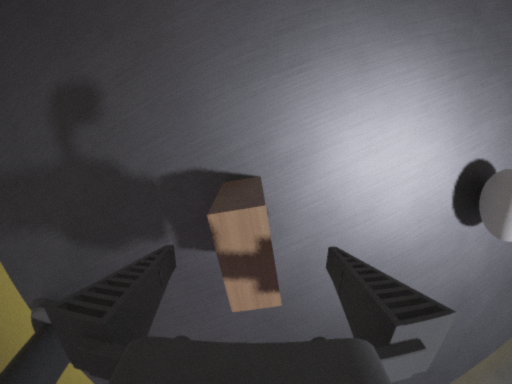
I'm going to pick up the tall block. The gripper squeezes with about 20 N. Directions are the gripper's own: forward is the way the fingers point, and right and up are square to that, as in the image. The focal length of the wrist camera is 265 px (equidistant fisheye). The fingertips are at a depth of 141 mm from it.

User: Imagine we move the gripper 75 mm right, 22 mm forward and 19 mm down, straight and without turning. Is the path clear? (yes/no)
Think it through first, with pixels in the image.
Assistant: Path of the gripper's tip: [251, 258] to [359, 264]
Height above the table: 57 mm to 34 mm
After 31 mm, a finger hits the tall block at [222, 273].
Answer: no

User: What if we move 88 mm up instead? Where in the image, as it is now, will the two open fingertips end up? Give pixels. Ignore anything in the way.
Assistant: [167, 91] and [338, 93]

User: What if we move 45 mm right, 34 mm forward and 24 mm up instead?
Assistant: [255, 199] and [378, 200]

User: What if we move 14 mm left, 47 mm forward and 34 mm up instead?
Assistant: [171, 178] and [294, 179]
